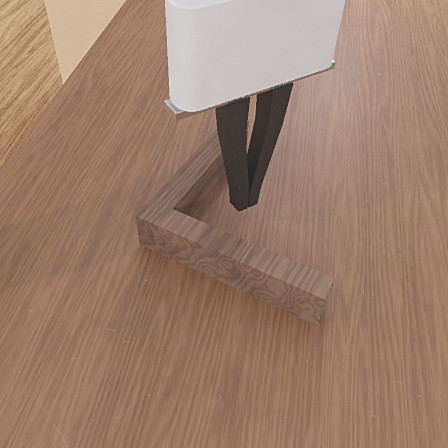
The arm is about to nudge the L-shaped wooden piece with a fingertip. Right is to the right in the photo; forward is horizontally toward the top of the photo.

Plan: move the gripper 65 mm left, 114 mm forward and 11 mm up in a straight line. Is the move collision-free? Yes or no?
No
